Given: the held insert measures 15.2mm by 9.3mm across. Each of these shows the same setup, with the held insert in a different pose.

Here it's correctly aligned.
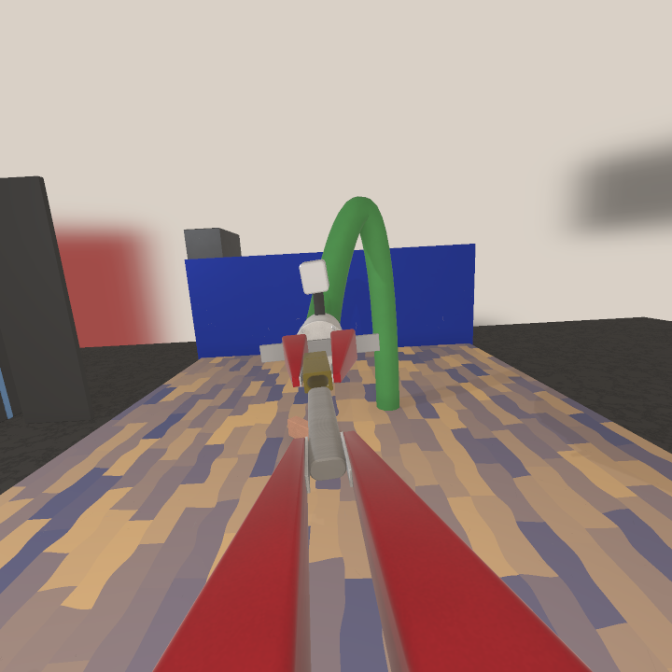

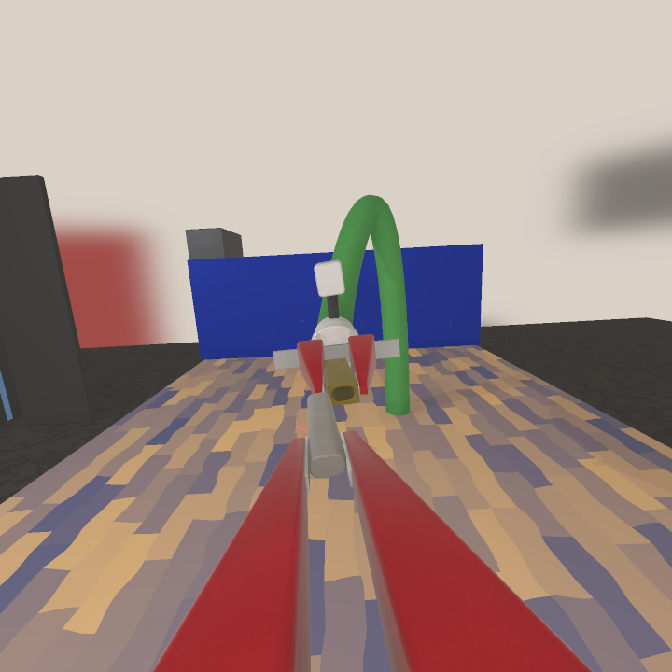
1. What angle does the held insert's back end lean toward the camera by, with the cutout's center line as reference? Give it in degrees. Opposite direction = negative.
3
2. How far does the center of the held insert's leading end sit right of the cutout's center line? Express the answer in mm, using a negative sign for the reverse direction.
-17
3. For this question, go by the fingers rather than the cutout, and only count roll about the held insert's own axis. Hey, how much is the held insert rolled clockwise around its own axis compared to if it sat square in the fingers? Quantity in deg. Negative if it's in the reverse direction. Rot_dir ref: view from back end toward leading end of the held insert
0

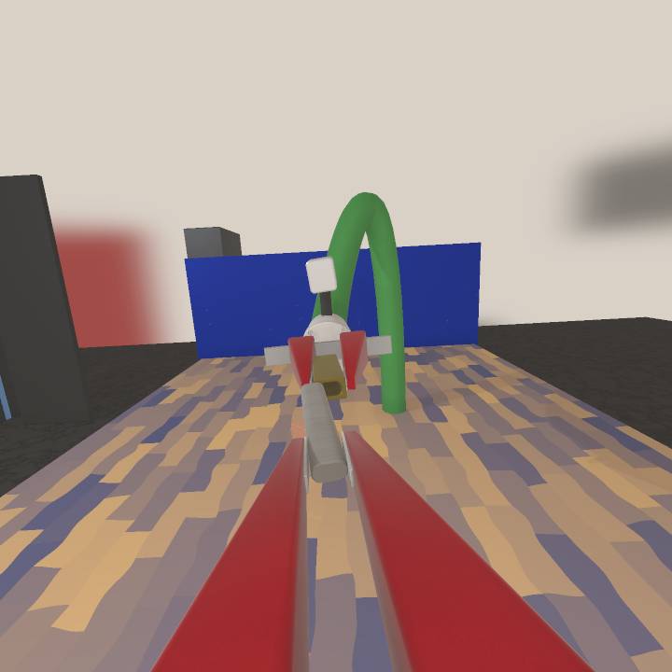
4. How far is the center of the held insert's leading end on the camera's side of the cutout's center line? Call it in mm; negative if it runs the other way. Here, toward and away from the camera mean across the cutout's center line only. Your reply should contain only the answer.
3
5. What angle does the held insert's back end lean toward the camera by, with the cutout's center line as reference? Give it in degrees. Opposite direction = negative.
-3
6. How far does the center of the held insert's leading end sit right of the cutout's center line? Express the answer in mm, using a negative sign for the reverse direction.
-12
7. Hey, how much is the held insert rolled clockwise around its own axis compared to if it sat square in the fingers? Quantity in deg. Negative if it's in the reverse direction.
0

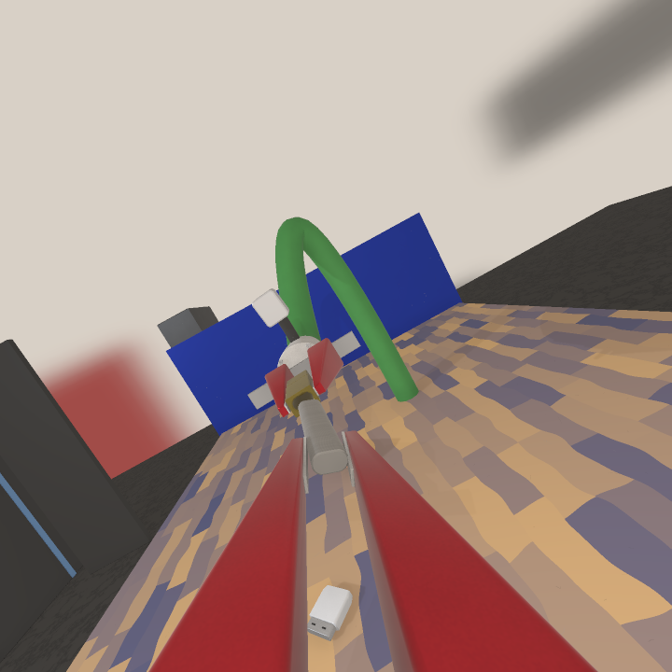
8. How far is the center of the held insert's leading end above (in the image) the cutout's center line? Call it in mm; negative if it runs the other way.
1
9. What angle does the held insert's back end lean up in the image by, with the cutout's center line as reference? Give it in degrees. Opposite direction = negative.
1
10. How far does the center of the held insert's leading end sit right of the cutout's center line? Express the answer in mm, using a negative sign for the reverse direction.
4
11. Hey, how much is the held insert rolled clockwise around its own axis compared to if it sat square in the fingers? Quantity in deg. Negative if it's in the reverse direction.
0

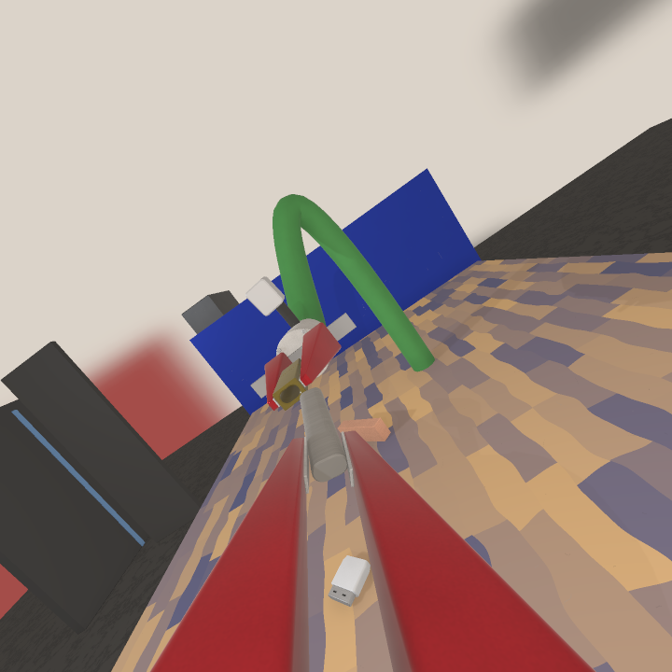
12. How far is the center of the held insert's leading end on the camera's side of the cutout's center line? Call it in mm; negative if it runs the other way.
7
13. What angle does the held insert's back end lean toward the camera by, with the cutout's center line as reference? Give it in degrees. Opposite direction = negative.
0
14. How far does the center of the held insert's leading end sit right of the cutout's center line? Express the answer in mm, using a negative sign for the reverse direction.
14
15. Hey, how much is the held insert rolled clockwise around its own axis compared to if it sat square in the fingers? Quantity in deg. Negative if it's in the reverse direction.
-16

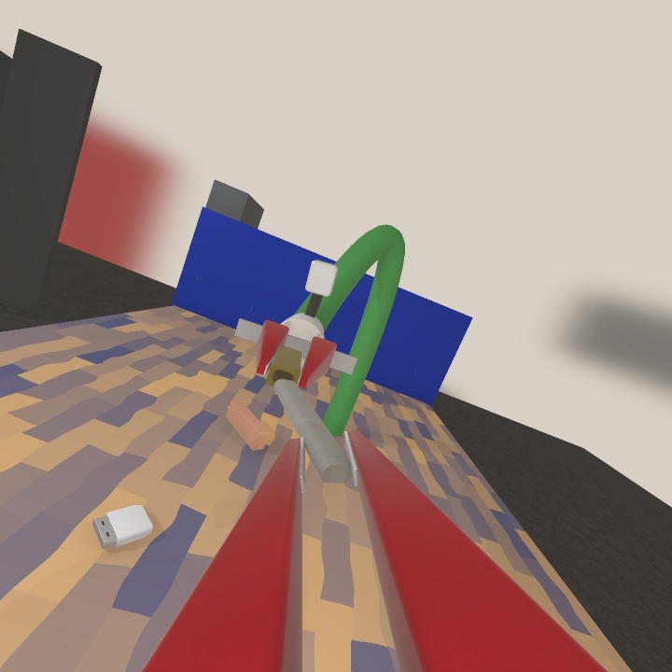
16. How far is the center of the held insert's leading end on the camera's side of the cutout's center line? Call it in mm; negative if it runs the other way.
1
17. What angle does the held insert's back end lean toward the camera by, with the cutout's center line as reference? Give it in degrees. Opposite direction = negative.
-2
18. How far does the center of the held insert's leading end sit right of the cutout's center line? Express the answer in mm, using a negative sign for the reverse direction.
3
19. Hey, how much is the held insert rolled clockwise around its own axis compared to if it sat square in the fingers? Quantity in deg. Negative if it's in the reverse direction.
27

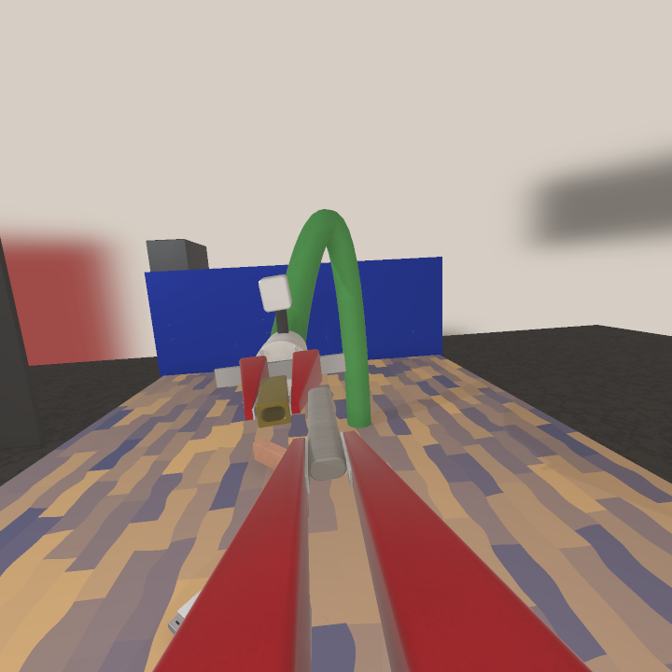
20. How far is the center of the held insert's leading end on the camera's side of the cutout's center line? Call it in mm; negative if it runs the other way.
8
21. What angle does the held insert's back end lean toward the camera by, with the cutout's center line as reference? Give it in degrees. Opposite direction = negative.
-1
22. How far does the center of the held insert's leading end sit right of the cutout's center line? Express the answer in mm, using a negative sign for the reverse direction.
31
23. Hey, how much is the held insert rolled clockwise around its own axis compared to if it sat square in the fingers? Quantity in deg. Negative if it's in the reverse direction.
0

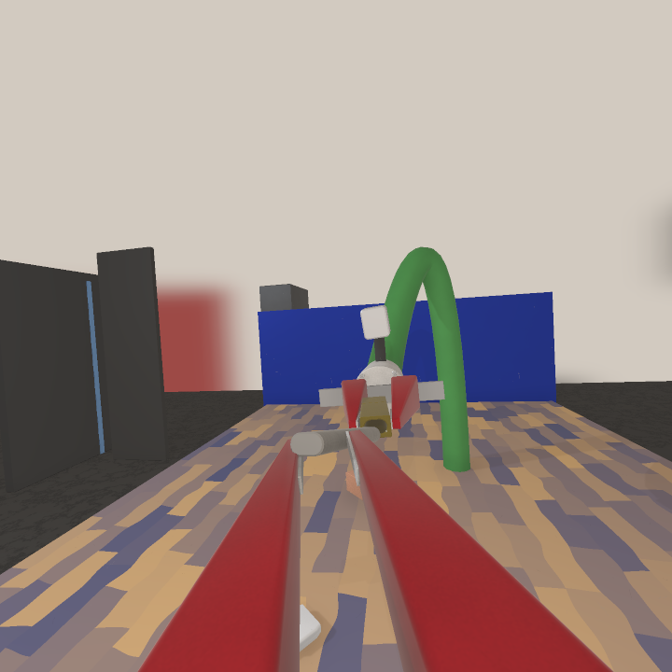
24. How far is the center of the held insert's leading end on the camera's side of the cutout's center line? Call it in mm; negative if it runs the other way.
0
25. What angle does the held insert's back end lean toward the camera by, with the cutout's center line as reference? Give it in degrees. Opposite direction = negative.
14
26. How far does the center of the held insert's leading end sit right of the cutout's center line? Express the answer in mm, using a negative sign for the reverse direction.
-5
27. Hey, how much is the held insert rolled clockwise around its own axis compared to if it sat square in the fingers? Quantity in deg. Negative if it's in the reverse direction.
6
